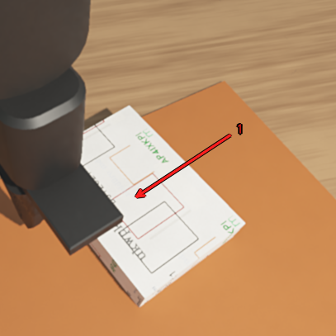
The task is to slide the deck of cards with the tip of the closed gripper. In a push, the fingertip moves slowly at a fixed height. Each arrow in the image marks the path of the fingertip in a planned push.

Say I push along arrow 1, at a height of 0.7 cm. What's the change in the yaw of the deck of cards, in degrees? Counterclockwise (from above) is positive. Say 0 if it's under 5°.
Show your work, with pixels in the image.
The push goes from (229, 135) to (137, 196).
In the image, it goes mostly left.
The center of mass is at (133, 198).
The push's line passes through the center of mass.
Pushing left, through the center of mass, slides it with almost no turn.
Answer: 0
